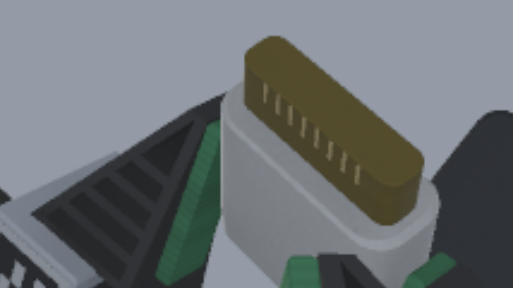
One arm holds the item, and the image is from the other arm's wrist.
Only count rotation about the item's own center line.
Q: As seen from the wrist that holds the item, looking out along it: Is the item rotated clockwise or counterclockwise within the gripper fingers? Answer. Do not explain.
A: counterclockwise
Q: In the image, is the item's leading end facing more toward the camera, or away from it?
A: toward
